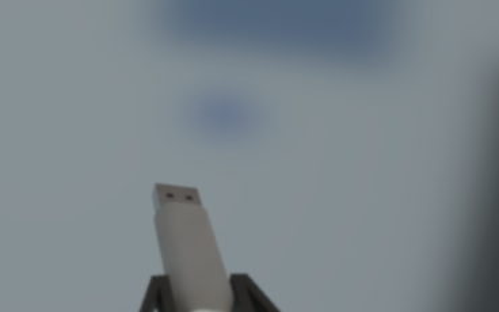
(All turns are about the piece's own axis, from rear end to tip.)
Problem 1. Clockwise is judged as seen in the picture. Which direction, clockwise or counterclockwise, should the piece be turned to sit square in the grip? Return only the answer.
Counterclockwise
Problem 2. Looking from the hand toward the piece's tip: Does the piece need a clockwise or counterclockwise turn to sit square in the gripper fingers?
Counterclockwise
